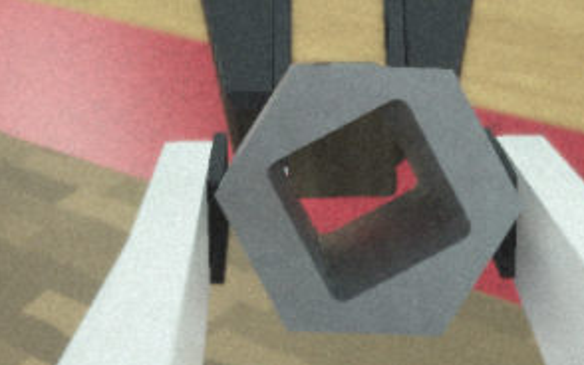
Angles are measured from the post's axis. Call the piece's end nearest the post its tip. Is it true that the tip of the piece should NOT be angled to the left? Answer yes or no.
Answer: yes
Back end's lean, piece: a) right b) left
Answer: a
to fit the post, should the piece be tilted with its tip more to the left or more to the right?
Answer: right
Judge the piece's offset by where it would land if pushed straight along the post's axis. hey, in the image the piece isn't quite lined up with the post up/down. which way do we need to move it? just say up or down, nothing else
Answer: up
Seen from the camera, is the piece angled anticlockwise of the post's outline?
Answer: Yes
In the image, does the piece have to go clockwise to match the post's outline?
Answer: Yes.
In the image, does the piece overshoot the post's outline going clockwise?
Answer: No.
